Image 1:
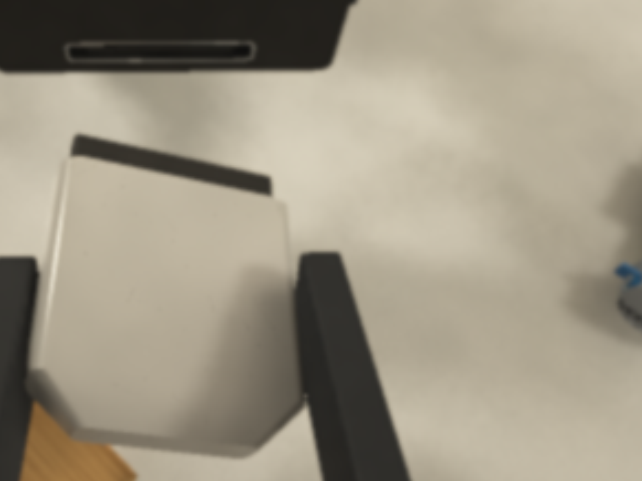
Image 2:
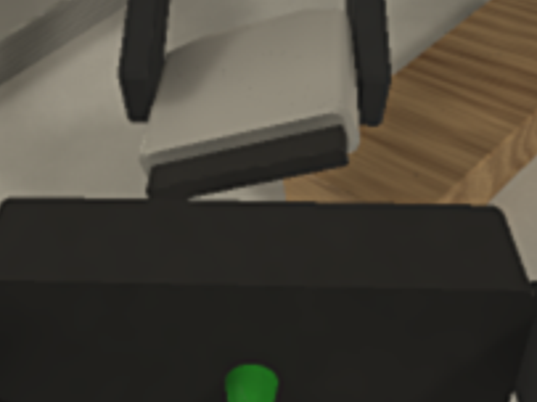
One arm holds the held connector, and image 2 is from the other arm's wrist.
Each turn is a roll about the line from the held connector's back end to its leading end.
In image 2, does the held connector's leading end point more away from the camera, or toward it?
Toward
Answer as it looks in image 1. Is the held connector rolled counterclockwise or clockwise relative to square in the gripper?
Clockwise
